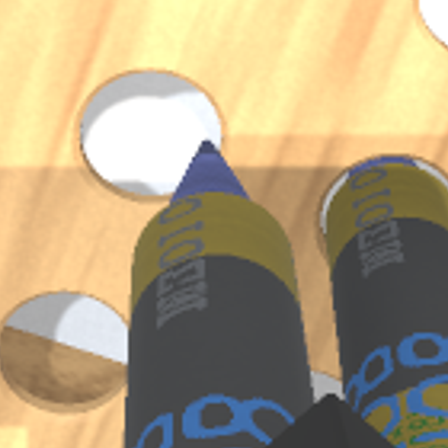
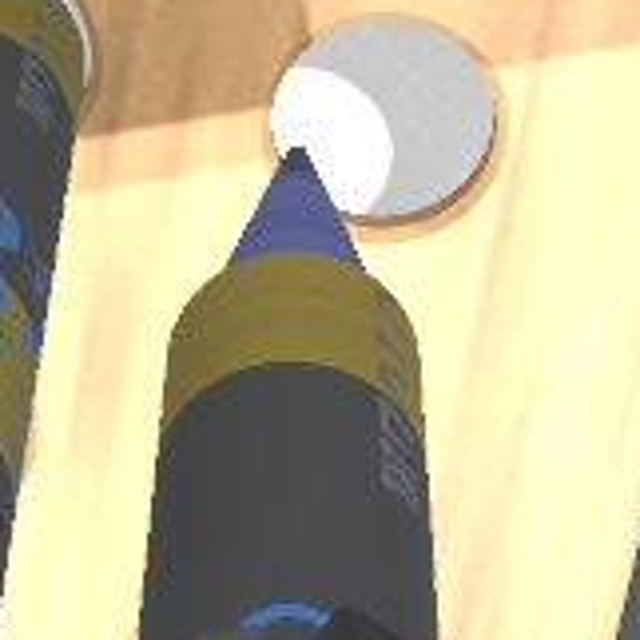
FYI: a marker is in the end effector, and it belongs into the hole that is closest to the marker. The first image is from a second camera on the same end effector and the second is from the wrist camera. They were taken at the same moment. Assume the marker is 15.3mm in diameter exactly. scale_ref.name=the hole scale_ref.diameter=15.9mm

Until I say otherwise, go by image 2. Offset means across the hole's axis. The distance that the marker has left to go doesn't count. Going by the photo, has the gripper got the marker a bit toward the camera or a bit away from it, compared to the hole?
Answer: A bit away from the camera, 0.8 mm.

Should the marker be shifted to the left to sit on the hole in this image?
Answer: No

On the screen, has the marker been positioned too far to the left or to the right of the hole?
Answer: It has been positioned too far to the left.

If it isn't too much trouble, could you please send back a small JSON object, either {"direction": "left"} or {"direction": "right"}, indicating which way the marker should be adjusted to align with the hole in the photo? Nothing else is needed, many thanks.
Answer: {"direction": "right"}

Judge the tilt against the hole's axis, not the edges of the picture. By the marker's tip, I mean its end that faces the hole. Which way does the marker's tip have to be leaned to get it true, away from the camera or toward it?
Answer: Away

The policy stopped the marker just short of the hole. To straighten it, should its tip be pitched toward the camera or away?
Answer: Its tip should be pitched away from the camera.

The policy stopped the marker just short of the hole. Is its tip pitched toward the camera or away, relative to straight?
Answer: Its tip is pitched toward the camera.
